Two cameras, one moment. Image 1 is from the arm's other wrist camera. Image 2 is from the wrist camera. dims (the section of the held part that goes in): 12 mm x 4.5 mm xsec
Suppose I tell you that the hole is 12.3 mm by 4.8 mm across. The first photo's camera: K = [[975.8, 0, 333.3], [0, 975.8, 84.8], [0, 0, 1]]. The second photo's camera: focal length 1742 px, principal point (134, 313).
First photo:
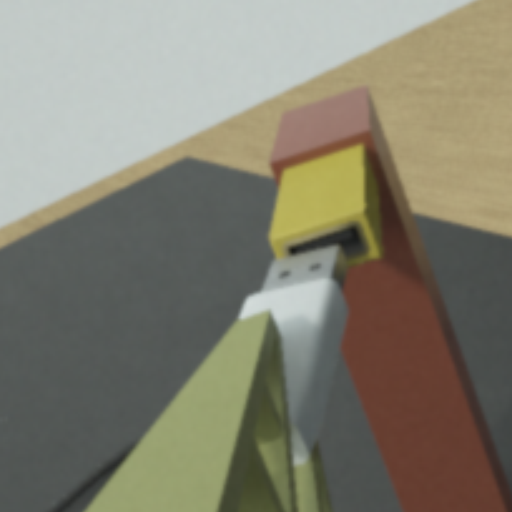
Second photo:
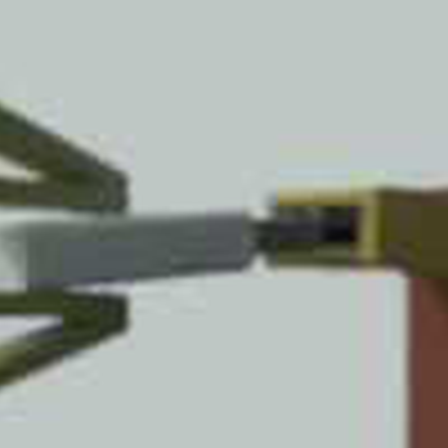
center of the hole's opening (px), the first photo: (326, 248)
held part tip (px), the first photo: (310, 263)
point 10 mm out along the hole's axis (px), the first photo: (324, 273)
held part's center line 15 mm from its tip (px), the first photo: (294, 316)
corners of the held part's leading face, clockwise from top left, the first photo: (272, 260), (340, 243), (349, 267), (282, 282)
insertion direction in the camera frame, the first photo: [0.02, -0.23, 0.97]
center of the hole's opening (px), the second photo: (318, 227)
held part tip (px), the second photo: (287, 233)
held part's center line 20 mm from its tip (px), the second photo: (159, 244)
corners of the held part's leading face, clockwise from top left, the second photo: (251, 216), (321, 213), (323, 251), (254, 253)
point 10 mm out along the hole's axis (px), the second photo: (268, 224)
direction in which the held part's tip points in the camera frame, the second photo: [0.77, -0.09, 0.63]
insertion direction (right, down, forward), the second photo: [0.66, 0.00, 0.75]
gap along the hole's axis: 2 mm
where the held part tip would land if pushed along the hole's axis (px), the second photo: (299, 234)
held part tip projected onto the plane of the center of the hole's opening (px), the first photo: (311, 257)
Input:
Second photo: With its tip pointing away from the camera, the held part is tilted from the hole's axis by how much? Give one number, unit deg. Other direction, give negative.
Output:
-9
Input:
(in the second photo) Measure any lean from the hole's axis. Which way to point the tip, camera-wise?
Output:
Away from the camera.
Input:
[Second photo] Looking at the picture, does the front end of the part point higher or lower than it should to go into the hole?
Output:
higher
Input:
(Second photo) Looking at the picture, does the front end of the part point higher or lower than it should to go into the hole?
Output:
higher
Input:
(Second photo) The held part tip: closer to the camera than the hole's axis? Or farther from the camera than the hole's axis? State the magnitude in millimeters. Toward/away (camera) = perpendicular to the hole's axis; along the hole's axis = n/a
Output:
3 mm farther
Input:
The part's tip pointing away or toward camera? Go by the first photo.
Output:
toward
